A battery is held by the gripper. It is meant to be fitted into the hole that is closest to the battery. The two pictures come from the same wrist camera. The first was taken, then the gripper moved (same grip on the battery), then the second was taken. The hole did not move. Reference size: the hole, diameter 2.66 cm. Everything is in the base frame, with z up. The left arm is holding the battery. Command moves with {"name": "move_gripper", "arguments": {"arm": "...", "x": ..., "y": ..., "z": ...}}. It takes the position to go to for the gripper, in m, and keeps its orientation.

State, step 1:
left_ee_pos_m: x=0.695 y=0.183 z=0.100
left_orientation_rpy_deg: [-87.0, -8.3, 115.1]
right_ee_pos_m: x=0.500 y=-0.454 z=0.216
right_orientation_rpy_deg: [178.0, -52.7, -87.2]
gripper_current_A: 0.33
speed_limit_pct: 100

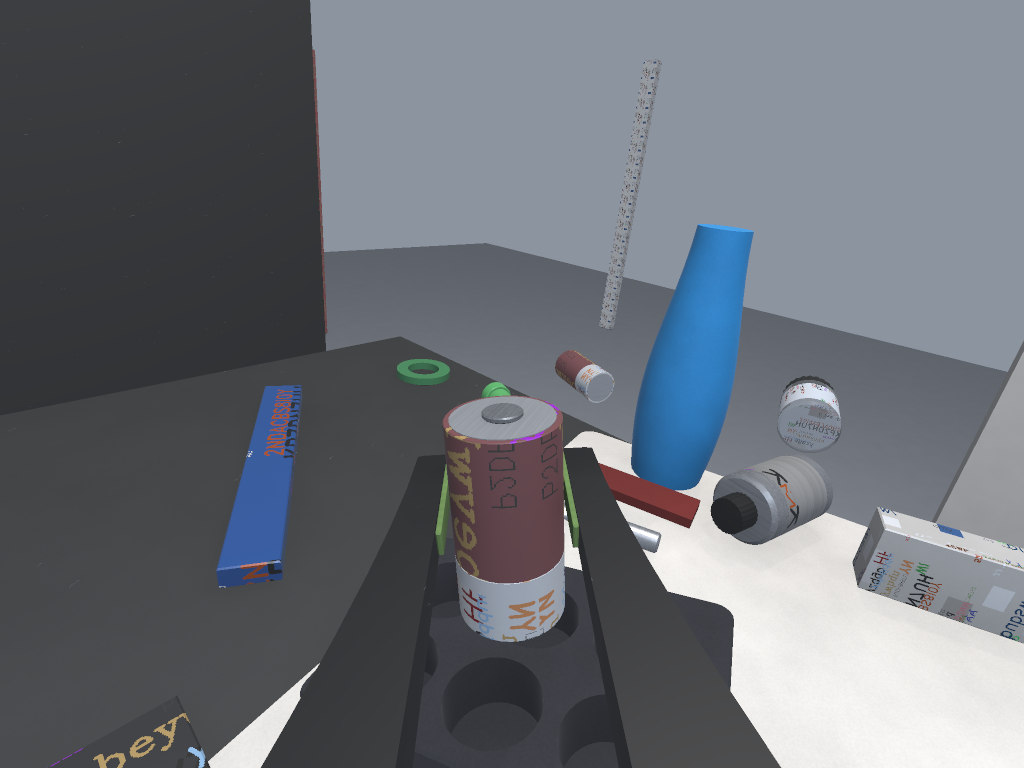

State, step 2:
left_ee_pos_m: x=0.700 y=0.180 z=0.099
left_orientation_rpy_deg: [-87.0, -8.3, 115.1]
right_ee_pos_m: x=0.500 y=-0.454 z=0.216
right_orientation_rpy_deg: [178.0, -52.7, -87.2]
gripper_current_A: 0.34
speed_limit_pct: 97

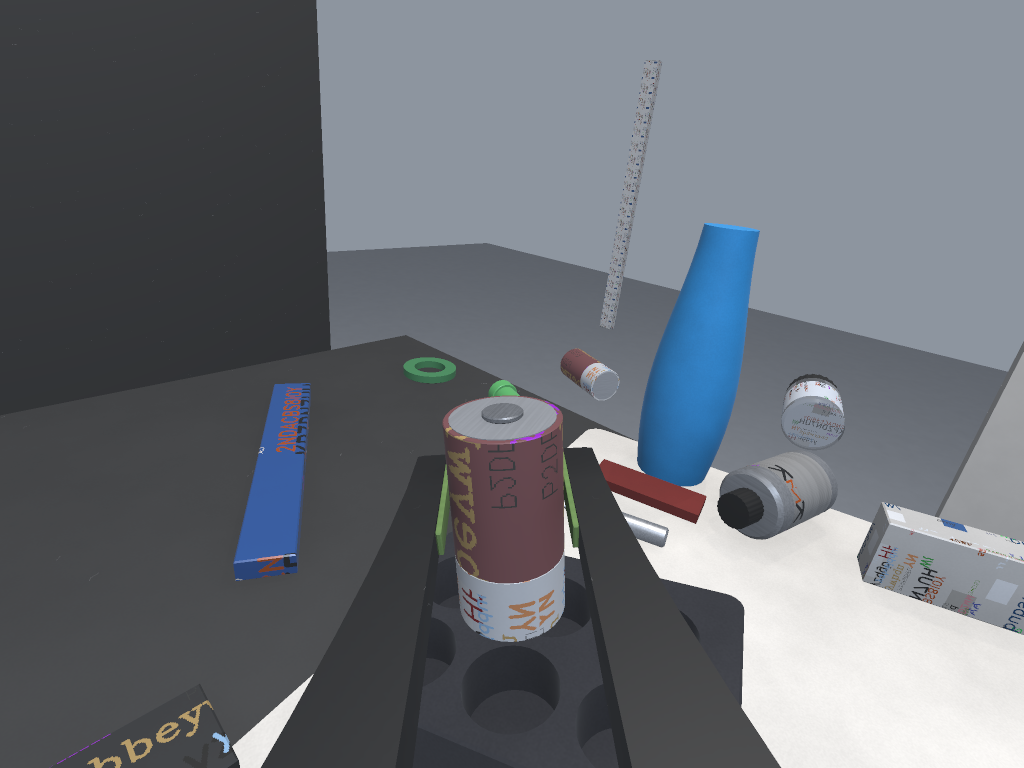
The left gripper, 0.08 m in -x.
{"name": "move_gripper", "arguments": {"arm": "left", "x": 0.620, "y": 0.180, "z": 0.099}}
